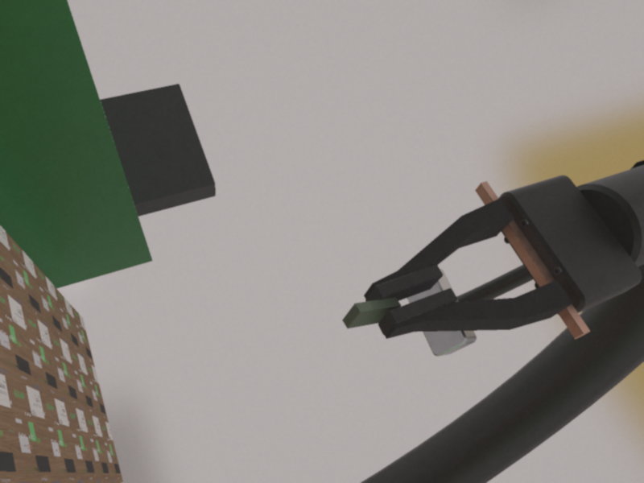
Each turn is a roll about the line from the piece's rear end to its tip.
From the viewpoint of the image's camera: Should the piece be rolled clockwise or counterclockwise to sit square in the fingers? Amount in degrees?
10.3 degrees clockwise

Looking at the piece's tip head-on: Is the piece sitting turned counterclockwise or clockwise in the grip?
counterclockwise

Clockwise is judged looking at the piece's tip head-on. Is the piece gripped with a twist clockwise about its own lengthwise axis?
no

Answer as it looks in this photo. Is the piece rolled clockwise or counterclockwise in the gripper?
counterclockwise
